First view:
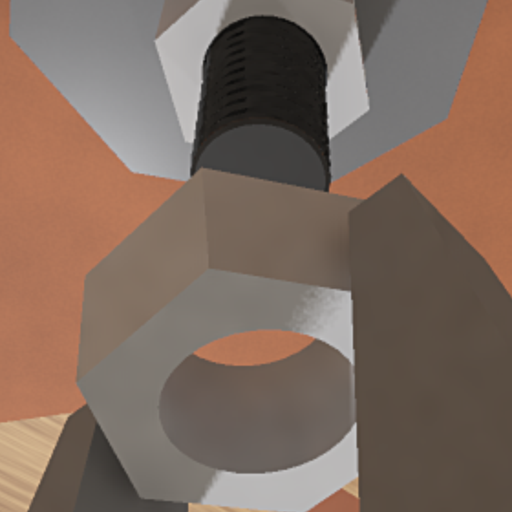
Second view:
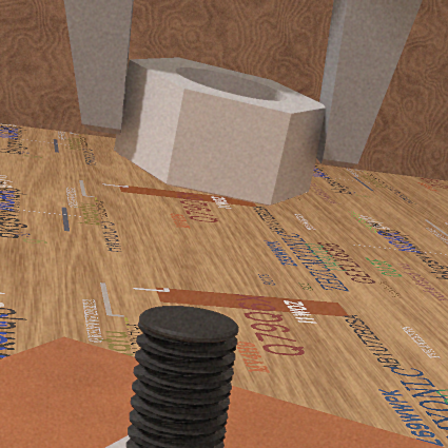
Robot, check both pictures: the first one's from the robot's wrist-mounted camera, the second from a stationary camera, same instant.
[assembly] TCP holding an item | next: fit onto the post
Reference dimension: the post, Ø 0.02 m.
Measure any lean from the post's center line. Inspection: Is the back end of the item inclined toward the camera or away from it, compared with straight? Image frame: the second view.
The back end is inclined 4° toward the camera.
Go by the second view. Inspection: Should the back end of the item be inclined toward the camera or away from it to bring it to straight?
The back end should be inclined 4° away from the camera.
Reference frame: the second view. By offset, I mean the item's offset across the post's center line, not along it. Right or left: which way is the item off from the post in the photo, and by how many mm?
Right, 1 mm
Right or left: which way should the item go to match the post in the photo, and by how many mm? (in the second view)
Left, 1 mm
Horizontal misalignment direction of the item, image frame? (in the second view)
right
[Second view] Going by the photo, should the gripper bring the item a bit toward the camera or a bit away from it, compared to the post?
A bit toward the camera, 2 mm.
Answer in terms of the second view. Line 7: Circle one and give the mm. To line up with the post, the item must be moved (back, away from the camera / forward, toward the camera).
Forward, toward the camera, 2 mm
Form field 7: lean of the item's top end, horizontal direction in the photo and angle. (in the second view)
Right, 5°
